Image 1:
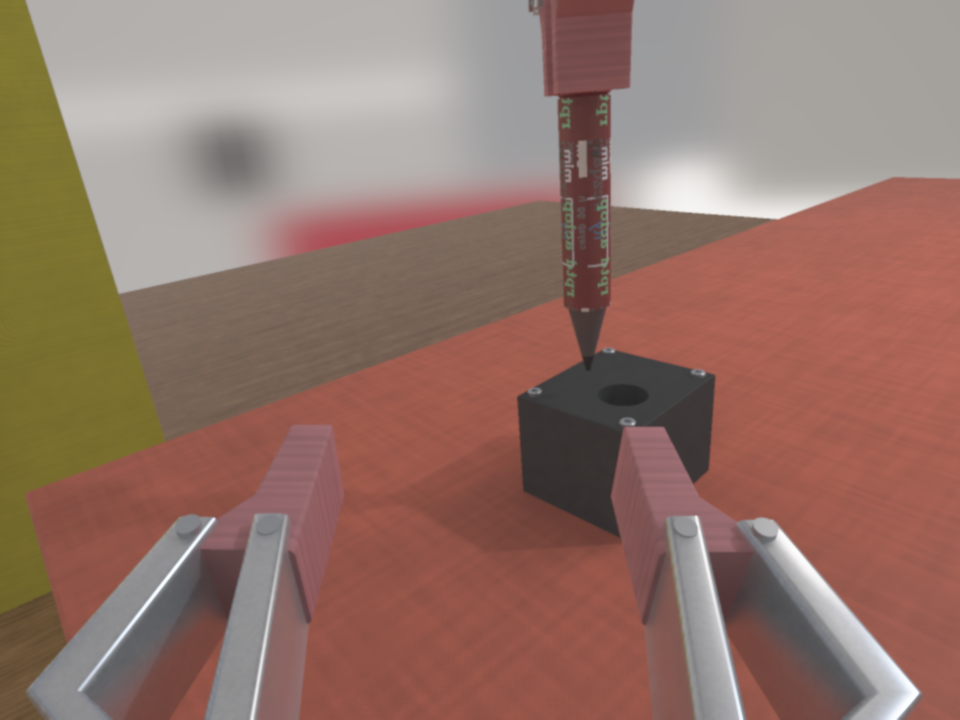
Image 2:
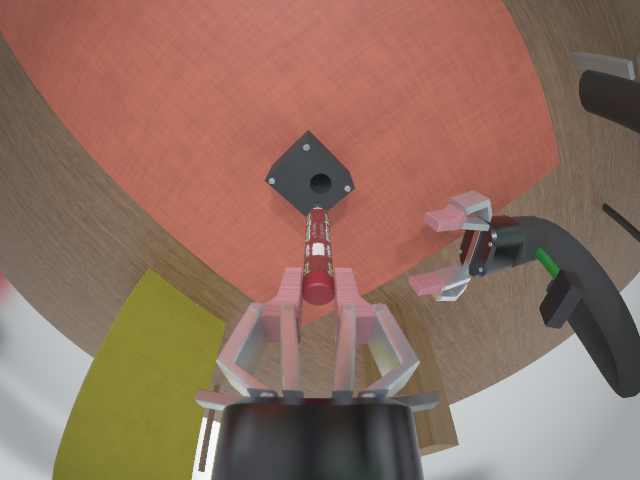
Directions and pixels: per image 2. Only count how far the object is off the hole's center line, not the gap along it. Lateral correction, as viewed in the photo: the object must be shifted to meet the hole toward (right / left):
Right

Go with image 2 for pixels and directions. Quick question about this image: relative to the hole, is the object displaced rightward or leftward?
It's displaced leftward.

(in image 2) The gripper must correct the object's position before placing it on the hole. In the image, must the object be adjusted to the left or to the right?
To the right

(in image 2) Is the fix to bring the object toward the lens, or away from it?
Toward the lens, 14.0 mm.

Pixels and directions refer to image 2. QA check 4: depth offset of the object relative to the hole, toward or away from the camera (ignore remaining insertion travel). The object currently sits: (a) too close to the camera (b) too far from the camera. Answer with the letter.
b
